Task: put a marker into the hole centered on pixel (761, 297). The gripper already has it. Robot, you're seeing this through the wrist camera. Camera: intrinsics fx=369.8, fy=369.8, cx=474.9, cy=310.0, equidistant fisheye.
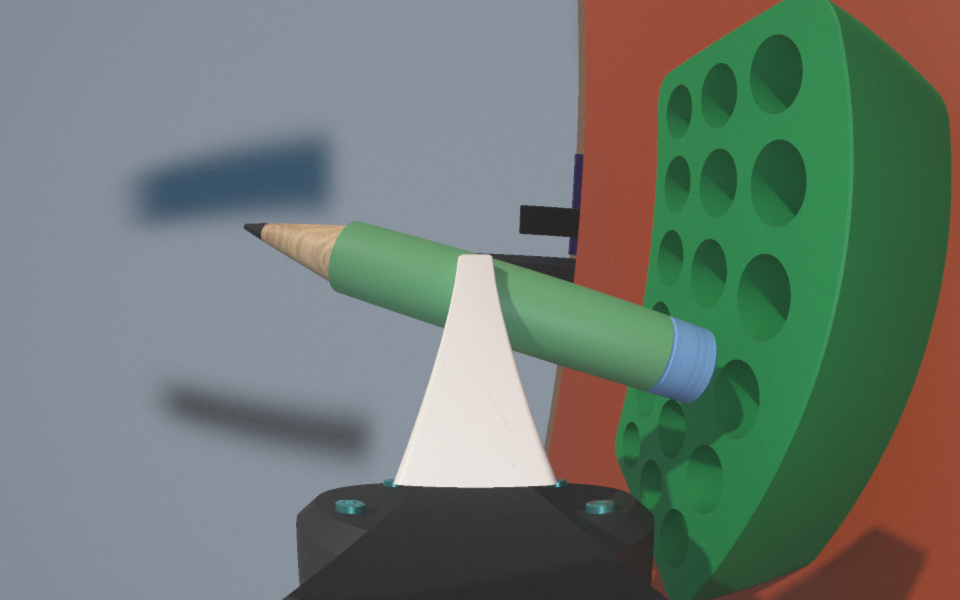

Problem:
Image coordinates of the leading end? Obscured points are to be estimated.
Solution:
(698, 367)

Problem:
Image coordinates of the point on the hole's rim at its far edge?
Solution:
(737, 300)

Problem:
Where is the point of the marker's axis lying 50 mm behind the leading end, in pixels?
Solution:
(501, 303)

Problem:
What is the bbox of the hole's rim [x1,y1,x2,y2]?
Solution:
[737, 253, 790, 341]

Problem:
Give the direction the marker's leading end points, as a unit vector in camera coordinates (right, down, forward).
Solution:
[0.95, 0.30, -0.12]

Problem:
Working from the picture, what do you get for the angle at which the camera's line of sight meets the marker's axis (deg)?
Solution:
61 degrees

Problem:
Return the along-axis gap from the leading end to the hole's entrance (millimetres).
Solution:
13.5 mm

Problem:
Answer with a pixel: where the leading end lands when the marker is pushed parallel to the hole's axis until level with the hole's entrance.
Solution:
(740, 366)

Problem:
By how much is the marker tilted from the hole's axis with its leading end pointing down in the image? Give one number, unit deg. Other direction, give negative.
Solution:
15

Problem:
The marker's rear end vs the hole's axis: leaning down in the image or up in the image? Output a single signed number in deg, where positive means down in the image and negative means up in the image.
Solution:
-15

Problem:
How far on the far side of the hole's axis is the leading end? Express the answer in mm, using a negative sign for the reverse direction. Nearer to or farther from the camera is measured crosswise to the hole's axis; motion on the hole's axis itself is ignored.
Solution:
7.9

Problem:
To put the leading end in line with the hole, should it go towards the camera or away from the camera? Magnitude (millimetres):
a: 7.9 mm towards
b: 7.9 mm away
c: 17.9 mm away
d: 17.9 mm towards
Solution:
a

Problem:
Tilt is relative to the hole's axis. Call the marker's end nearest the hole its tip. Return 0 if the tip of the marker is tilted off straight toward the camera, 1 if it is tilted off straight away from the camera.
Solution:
0

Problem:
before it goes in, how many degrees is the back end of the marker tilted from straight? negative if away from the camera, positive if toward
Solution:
-4°
